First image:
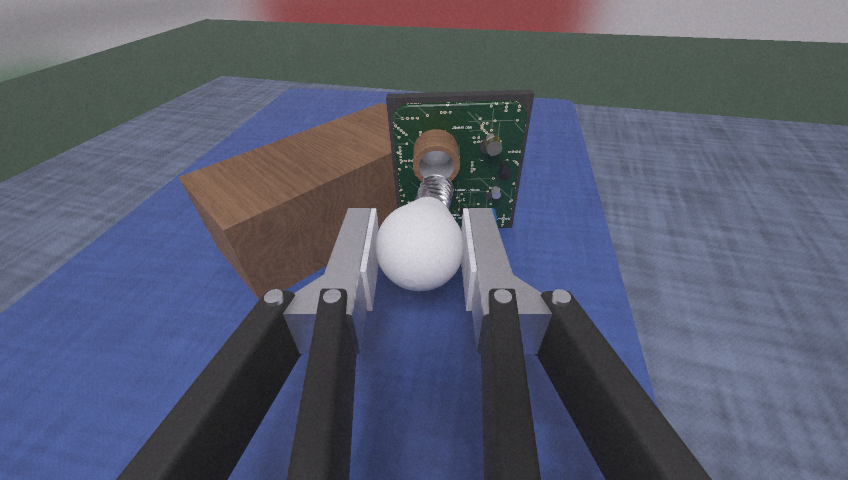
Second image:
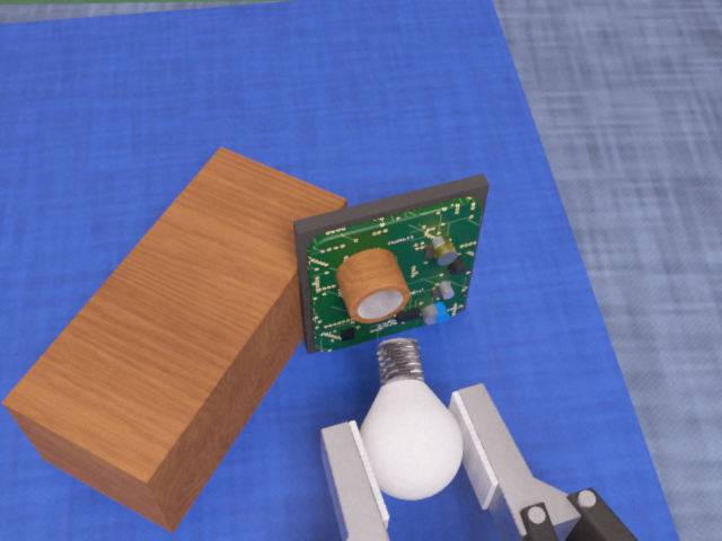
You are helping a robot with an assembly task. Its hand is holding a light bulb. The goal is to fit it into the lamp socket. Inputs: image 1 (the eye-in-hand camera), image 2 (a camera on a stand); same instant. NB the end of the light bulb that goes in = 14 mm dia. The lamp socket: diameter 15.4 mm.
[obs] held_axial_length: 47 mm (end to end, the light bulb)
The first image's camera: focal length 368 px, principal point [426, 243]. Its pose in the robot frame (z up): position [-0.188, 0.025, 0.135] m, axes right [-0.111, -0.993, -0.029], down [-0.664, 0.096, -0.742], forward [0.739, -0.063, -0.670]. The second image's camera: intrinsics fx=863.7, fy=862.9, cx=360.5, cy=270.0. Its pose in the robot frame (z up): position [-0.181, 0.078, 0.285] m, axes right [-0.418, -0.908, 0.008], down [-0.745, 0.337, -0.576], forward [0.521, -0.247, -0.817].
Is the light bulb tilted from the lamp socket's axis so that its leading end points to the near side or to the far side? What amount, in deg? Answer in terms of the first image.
Near side, 8 degrees
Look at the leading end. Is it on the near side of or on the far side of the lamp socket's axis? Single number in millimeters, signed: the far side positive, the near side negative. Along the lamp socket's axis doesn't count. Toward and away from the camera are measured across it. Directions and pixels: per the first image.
0
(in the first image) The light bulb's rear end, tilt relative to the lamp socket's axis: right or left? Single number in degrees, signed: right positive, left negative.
-13
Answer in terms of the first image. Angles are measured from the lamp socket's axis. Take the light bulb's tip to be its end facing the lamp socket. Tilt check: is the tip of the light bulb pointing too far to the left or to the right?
right
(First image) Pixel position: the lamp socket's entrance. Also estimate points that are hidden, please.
[436, 166]
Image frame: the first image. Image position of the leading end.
[437, 186]
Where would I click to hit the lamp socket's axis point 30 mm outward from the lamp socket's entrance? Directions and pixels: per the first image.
[438, 207]
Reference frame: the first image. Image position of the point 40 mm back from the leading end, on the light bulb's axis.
[414, 264]
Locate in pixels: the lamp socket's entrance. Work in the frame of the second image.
[380, 304]
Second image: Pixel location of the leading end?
[397, 345]
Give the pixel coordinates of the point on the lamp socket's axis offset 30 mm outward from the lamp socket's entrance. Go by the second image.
[412, 383]
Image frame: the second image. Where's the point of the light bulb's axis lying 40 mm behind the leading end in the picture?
[413, 472]
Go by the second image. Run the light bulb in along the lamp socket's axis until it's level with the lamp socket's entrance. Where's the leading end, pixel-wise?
[380, 303]
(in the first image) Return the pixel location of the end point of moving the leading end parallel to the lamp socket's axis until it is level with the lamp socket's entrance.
[436, 165]
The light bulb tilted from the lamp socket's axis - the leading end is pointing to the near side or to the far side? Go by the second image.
Near side
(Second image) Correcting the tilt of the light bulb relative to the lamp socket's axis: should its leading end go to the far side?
Yes
